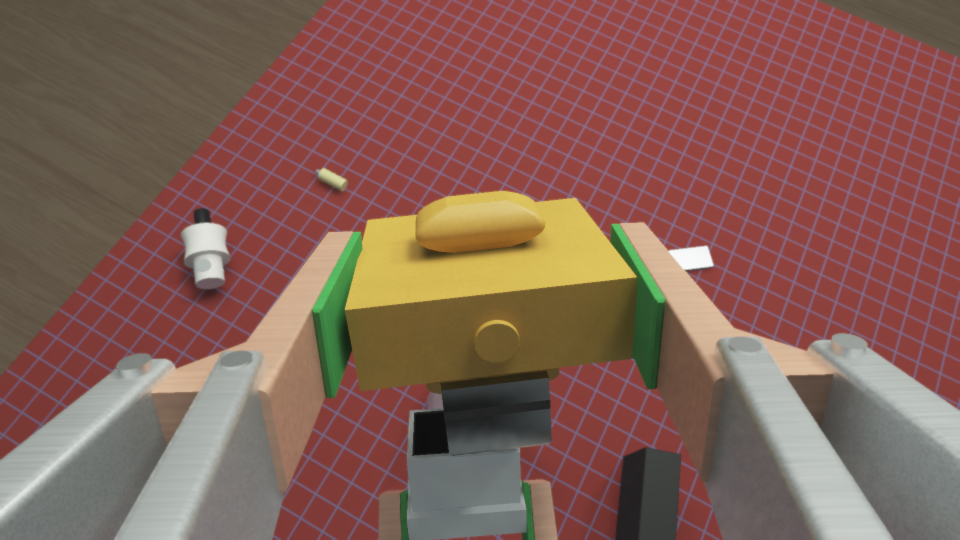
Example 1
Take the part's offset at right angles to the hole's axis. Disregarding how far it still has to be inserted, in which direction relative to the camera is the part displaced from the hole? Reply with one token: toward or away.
toward
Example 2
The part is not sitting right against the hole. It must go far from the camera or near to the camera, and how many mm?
Far from the camera, by 11.6 mm.
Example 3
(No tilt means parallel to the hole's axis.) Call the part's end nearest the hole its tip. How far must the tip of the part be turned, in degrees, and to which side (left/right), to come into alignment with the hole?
3 degrees, left
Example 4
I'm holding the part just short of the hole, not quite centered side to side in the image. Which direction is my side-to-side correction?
Leftward.
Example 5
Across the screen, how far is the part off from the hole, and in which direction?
10.1 mm to the right
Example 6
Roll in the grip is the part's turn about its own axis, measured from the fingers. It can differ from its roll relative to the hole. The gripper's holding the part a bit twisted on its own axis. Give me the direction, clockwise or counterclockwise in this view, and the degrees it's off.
Counterclockwise, 5°
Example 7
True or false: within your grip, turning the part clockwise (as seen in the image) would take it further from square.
False
